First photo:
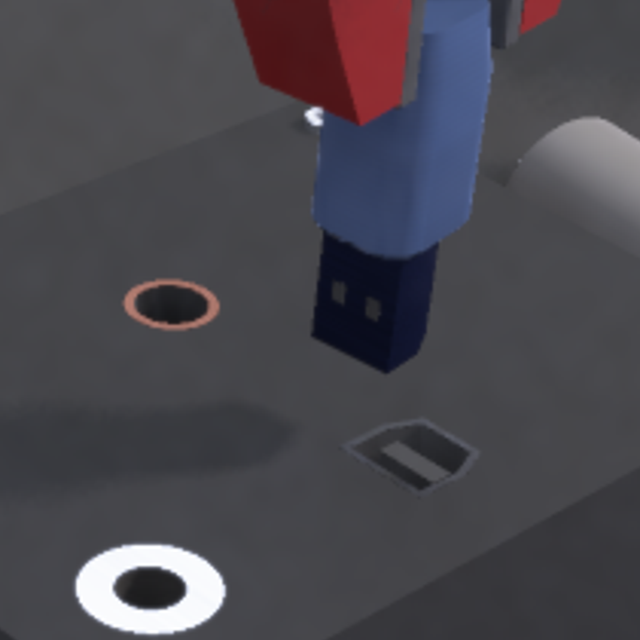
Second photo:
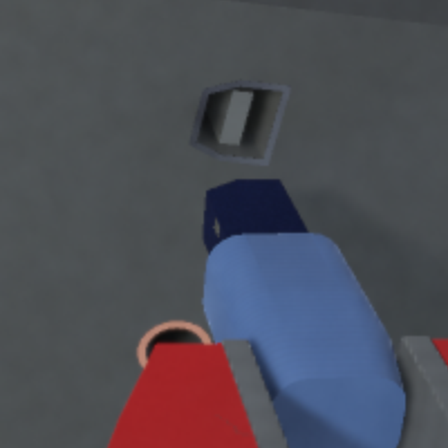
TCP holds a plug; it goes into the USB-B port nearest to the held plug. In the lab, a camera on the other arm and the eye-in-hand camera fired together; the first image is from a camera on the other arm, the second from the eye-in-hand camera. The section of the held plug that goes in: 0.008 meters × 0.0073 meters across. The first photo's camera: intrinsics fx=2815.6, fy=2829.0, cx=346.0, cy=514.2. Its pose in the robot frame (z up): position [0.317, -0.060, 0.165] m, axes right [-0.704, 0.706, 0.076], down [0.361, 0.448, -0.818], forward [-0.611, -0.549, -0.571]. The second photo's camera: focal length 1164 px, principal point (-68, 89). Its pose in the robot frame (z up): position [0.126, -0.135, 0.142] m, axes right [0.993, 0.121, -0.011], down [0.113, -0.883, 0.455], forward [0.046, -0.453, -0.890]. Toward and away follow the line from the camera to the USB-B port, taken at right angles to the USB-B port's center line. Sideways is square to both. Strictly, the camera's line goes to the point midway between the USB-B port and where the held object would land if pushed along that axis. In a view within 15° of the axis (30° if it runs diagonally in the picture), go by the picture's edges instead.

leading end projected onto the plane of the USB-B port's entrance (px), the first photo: (366, 421)
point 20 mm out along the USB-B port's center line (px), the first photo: (438, 248)
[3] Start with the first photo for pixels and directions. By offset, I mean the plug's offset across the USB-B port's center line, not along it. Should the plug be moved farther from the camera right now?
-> No
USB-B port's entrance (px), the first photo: (415, 453)
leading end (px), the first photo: (373, 341)
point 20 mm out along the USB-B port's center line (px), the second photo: (286, 227)
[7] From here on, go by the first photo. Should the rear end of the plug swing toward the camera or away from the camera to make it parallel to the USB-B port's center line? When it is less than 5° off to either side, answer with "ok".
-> ok
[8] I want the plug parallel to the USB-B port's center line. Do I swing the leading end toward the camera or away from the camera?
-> toward
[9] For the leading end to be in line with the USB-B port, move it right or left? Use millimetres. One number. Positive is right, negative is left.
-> 5
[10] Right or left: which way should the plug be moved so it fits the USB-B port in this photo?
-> right
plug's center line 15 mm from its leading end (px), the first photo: (394, 187)
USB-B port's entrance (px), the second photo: (237, 121)
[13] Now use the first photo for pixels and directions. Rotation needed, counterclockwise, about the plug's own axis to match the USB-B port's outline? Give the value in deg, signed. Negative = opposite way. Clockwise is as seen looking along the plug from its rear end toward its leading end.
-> -8.4
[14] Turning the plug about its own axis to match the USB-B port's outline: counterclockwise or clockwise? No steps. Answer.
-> clockwise
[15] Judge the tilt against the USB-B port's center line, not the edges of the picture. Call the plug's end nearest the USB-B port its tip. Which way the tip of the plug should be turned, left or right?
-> It should be turned to the right.
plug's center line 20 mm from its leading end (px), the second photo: (293, 330)
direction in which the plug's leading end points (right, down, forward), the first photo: [-0.11, 0.80, 0.59]
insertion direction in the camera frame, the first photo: [-0.08, 0.82, 0.57]
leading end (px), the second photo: (239, 212)
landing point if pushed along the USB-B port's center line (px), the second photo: (222, 171)
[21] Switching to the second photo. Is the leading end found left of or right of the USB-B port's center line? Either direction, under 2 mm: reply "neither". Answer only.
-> left
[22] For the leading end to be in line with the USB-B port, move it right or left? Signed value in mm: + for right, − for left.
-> 4
